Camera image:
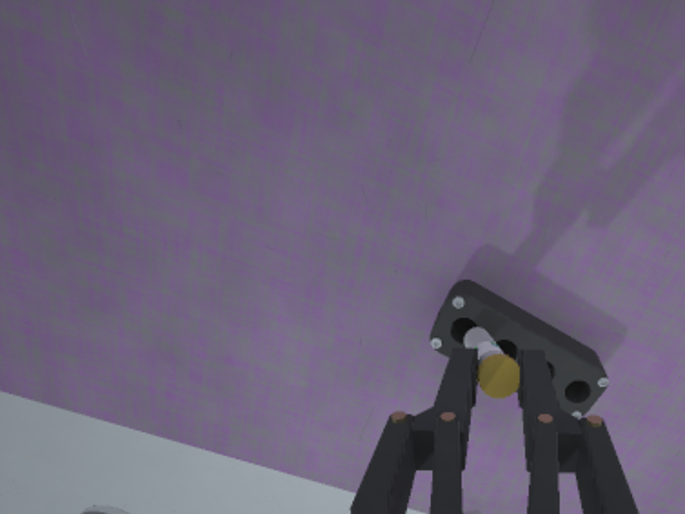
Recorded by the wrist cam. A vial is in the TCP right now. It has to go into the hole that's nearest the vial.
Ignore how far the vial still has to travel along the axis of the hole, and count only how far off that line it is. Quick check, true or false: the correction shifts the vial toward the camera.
True

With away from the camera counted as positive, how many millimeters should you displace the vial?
-2.0 mm

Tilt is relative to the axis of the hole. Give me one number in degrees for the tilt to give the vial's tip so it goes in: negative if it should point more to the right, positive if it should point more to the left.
-10°

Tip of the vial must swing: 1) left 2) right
2

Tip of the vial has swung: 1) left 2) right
1

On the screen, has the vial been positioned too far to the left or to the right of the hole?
It has been positioned too far to the right.

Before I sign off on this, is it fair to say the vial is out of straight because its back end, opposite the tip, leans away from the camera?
No
